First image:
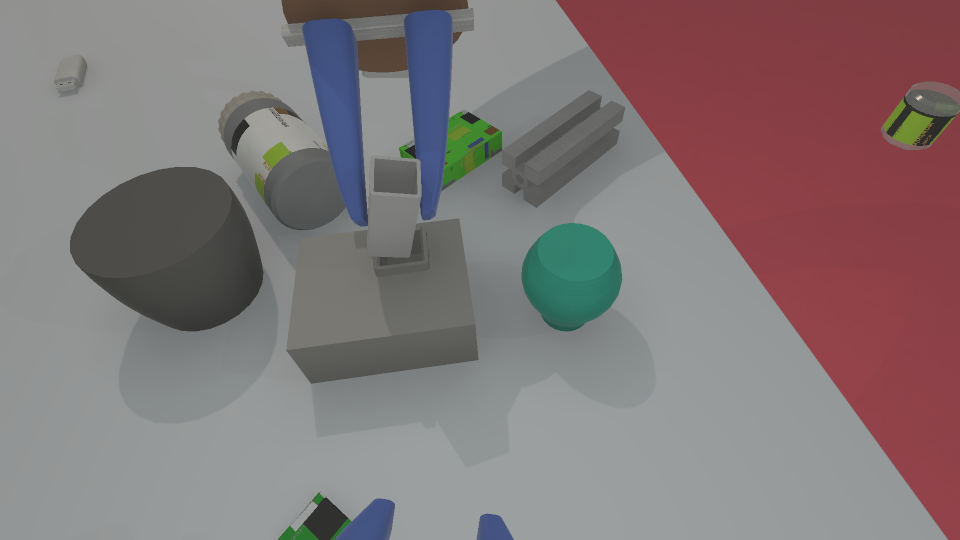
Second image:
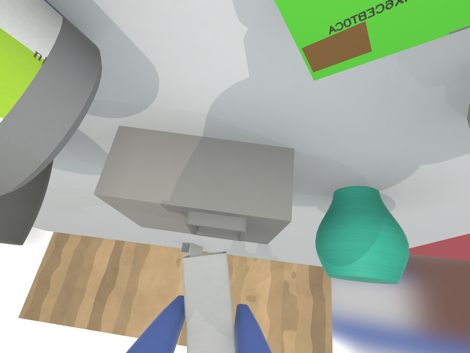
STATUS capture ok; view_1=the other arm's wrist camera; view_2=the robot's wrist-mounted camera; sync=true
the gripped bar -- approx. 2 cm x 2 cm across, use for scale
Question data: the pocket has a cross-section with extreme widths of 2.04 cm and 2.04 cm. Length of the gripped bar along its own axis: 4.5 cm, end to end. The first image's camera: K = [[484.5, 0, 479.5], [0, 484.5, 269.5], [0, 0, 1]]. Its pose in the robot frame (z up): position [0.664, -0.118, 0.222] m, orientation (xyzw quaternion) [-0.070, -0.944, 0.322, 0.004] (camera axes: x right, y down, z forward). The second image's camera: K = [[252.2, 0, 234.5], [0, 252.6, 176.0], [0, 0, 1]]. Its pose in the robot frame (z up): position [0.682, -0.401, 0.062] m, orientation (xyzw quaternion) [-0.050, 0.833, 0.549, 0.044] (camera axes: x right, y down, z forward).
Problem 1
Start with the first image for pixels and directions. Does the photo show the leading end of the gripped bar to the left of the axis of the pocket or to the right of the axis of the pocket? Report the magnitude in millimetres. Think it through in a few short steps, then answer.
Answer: Tip at (388, 239), pocket at (400, 245)
Gap along the axis ≈ 9.9 mm
Pushed straight in, it lands at (392, 252)
Its miss has a component of 9.0 px to the left
Scale that way ≈ 2.05 px/mm
Offset = 9.0 / 2.05 = 4.4 mm
So: left, 4.4 mm

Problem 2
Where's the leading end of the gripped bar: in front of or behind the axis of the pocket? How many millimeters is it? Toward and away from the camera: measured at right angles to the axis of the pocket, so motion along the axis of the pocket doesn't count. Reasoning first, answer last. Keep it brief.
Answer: The first image: tip at (388, 239), pocket at (400, 245)
The second image: tip at (205, 254), pocket at (216, 233)
Let g be the gap along the axis, d the offset away from the first image's camera, and s the offset to the right in the first image
s ≈ -4.4 mm
In the first image it looks 4.3 mm out along the axis: 0.67 g + 0.74 d + 0.01 s = 4.3
In the second image it looks 10.5 mm out along the axis: 0.98 g - 0.17 d - 0.04 s = 10.5
Solving: g = 10.0 mm, d = -3.2 mm
So: in front, 3.2 mm

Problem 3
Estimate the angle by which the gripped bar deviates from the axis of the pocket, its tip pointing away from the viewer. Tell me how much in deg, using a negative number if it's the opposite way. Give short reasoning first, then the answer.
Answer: Tip at (388, 239)
30 mm back along its center line: (393, 200)
If it were straight, that would be at (375, 192)
The difference has a component of 9.4 px toward the viewer
At about 1.61 px/mm, that's 9.4 / 1.61 = 5.8 mm
Its rear end leans asin(5.8 / 30) = 11° that way, so its tip points away from the viewer
So: 11

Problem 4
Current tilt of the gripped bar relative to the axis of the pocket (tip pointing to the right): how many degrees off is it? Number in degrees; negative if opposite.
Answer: -12
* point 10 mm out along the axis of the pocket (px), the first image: (396, 232)
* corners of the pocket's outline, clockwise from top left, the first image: (379, 233), (419, 228), (421, 258), (379, 264)
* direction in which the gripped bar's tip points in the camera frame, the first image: [-0.22, 0.49, 0.84]
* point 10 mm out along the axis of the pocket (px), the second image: (213, 254)
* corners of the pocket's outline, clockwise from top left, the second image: (192, 225), (238, 232), (236, 239), (197, 234)
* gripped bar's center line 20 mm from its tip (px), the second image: (208, 299)
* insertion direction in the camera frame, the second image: [0.13, -0.91, 0.39]
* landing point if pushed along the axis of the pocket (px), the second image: (209, 233)

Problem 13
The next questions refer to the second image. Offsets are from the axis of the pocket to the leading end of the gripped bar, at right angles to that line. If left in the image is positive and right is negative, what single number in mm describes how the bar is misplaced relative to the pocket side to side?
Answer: +3.5 mm

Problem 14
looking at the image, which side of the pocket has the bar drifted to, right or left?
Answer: left
